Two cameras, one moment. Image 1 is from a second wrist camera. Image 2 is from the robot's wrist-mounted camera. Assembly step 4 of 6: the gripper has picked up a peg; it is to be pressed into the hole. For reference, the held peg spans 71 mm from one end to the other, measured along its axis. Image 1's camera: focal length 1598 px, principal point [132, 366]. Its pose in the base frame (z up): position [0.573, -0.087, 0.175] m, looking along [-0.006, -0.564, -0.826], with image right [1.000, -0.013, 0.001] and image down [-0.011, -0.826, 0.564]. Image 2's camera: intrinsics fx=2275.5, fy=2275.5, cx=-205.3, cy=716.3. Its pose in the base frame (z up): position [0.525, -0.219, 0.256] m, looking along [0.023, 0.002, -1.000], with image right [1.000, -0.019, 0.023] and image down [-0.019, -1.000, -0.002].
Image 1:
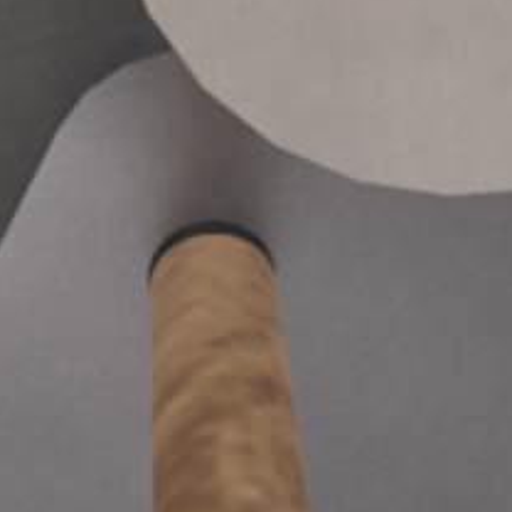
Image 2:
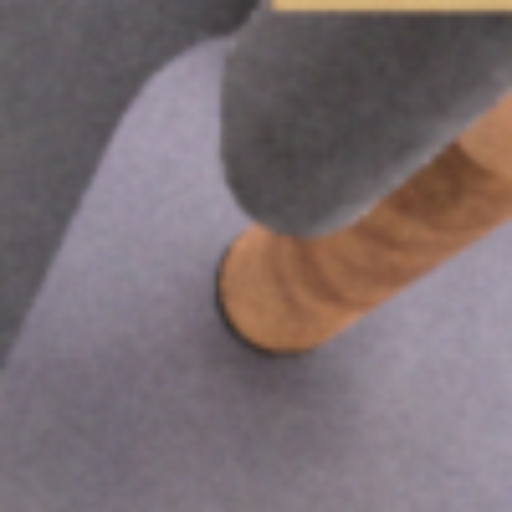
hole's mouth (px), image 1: [211, 276]
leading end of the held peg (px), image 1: [213, 290]
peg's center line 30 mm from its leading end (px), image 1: [226, 464]
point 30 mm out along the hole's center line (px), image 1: [225, 446]
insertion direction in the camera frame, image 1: [0.00, -0.56, 0.83]
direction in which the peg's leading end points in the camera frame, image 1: [0.00, -0.56, 0.83]
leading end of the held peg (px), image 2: [288, 284]
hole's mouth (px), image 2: [282, 289]
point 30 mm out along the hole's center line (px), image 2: [362, 223]
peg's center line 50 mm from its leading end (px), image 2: [441, 160]
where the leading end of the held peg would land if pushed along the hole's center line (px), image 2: [282, 289]
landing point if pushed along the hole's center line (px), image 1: [211, 277]

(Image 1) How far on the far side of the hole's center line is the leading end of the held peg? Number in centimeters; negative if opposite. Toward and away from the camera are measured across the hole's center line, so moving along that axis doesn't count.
0.00

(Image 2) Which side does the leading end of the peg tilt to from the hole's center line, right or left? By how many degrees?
0 degrees
